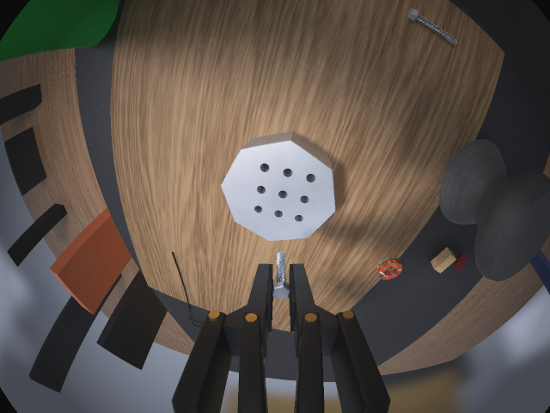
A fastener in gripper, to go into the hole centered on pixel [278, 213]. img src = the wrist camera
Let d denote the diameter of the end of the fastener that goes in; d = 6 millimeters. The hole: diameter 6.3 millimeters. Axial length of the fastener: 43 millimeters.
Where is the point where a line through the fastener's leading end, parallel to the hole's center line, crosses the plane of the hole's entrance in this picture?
(284, 234)

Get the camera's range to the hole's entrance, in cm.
15.5 cm

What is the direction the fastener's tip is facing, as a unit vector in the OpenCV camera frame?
[0.00, -0.33, 0.95]

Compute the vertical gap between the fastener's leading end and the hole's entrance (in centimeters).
2.28

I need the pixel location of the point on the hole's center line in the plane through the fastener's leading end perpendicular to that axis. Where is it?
(274, 233)

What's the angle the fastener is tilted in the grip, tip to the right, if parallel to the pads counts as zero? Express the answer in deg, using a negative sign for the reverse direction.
0

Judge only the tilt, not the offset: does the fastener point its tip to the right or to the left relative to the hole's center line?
left

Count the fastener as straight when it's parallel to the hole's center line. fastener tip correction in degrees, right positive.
4

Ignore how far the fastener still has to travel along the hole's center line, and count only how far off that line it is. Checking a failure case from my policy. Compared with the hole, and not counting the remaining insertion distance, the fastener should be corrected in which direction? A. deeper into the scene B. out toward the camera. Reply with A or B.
B

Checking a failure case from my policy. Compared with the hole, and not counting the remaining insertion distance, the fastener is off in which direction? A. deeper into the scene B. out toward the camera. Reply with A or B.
A

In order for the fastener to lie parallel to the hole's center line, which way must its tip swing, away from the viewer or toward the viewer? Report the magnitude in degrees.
17° toward

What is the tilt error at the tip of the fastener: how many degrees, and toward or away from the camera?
17° away from the camera

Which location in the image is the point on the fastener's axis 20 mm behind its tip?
(281, 270)

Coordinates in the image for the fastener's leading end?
(281, 254)

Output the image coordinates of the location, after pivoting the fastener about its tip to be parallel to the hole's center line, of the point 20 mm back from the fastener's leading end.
(277, 276)

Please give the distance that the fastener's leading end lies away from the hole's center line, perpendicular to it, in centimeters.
2.04
